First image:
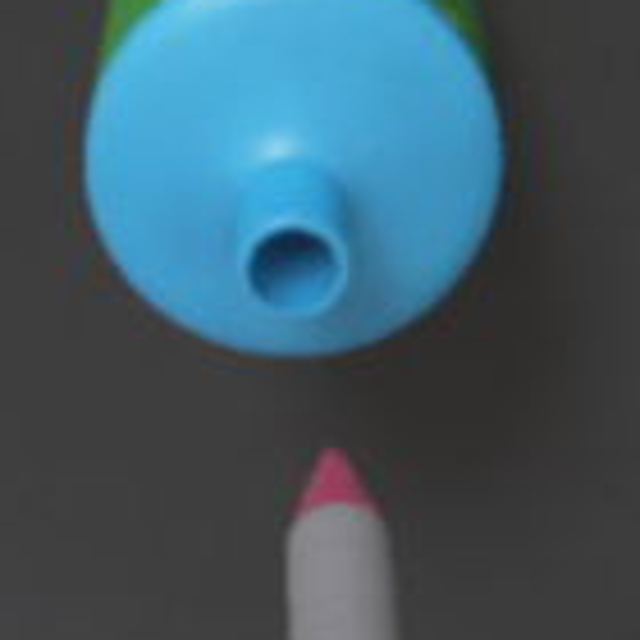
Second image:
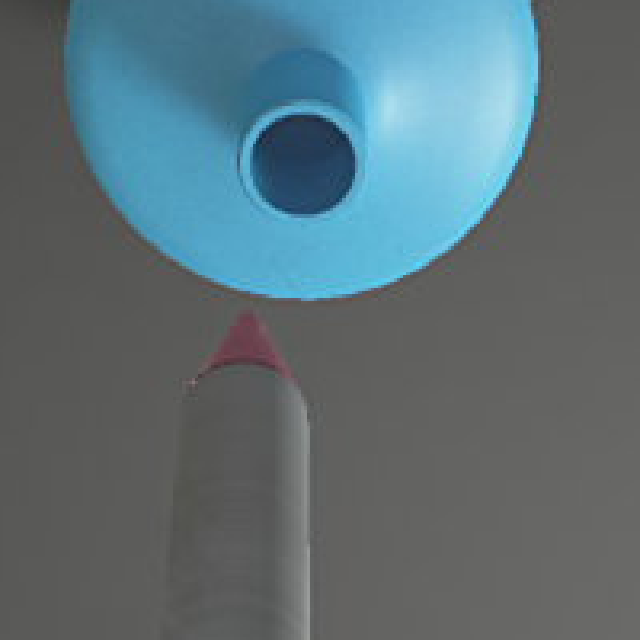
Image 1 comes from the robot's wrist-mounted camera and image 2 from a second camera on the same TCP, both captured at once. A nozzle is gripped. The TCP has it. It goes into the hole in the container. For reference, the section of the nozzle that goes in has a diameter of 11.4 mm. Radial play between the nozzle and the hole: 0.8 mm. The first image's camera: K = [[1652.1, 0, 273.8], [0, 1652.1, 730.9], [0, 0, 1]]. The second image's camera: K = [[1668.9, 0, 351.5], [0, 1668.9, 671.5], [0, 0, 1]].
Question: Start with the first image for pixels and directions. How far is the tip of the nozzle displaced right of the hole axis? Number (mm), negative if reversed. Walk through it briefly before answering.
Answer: Tip at (331, 457), hole at (293, 270)
Gap along the axis ≈ 38.9 mm
Pushed straight in, it lands at (326, 292)
Its miss has a component of 32.8 px right
Scale that way ≈ 7.16 px/mm
Offset = 32.8 / 7.16 = 4.6 mm
Final answer: 4.6
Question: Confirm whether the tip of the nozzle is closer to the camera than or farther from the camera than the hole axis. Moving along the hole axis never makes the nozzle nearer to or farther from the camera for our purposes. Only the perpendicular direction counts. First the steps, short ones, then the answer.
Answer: The first image: tip at (331, 457), hole at (293, 270)
The second image: tip at (247, 321), hole at (303, 165)
Let g be the gap along the axis, d the offset away from the first image's camera, and s the offset to the right in the first image
s ≈ 4.6 mm
In the first image it looks 22.3 mm out along the axis: 0.5 g + 0.87 d - 0.02 s = 22.3
In the second image it looks 15.1 mm out along the axis: 0.38 g - 0.71 d + 0.59 s = 15.1
Solving: g = 38.9 mm, d = 3.4 mm
Final answer: Farther
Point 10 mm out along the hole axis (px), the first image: (293, 309)
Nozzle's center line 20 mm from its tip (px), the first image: (339, 556)
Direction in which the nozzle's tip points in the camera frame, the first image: [-0.02, -0.69, 0.72]
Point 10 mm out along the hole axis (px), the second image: (303, 200)
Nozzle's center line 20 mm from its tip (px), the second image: (243, 431)
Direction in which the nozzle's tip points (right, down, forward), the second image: [-0.03, -0.66, 0.75]
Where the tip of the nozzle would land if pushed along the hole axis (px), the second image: (255, 168)
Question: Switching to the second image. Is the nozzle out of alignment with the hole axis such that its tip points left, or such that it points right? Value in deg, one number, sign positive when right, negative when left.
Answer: 0
